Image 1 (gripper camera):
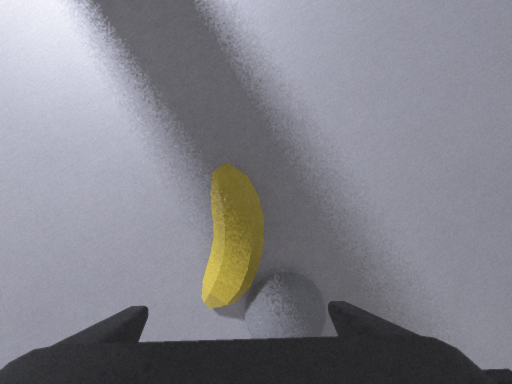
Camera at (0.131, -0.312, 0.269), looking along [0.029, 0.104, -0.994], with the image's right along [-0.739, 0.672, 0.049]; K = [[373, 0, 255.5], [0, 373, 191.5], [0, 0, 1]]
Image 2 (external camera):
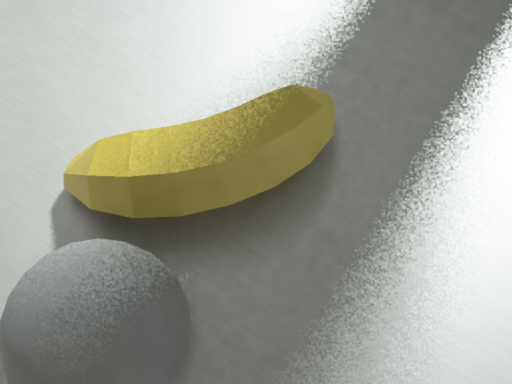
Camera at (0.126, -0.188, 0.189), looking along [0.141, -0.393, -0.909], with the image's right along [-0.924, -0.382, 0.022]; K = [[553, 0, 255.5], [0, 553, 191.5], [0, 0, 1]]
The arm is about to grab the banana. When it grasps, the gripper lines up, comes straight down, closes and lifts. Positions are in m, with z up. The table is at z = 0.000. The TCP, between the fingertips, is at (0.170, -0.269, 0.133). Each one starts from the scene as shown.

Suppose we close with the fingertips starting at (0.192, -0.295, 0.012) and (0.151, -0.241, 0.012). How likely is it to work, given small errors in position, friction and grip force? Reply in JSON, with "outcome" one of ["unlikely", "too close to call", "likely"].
{"outcome": "likely"}

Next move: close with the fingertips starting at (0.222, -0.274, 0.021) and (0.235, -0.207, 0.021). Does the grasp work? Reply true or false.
false

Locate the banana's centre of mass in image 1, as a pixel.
(233, 240)

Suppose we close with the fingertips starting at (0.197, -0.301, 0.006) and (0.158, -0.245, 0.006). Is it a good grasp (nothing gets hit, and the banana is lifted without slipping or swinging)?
Yes
